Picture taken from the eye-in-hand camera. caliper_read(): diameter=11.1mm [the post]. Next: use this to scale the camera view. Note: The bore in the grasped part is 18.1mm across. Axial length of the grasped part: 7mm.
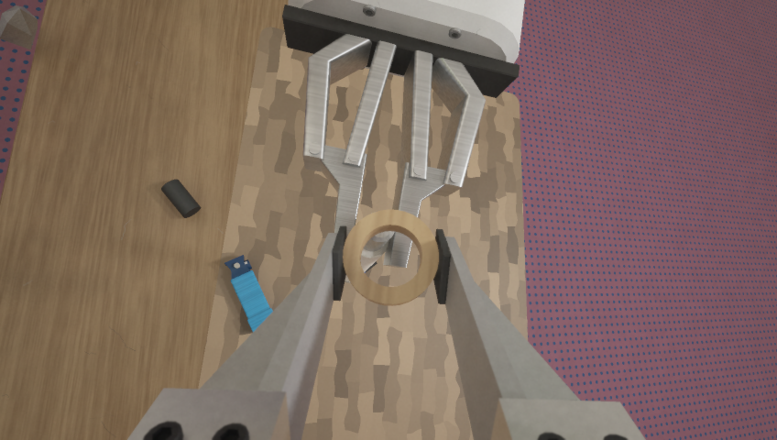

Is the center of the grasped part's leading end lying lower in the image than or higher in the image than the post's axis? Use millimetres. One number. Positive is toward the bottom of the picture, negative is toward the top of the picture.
13.9
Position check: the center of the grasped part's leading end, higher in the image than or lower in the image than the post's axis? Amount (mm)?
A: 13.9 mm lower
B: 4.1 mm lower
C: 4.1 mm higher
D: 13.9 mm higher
A
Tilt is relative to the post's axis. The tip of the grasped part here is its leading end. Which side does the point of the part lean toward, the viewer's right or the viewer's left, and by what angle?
The viewer's right, 10°
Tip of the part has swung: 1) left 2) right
2
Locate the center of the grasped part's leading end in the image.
(390, 259)
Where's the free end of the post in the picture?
(380, 225)
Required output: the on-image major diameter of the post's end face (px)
24
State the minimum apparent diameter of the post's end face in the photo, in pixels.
23
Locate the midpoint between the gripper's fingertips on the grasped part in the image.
(390, 249)
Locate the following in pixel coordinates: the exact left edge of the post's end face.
(368, 225)
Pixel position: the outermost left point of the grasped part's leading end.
(345, 259)
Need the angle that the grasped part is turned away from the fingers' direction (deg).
39
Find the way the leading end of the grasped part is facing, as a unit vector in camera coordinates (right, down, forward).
[-0.02, 0.29, 0.96]
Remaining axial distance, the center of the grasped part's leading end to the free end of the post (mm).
12.9 mm
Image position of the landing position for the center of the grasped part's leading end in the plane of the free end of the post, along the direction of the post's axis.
(383, 265)
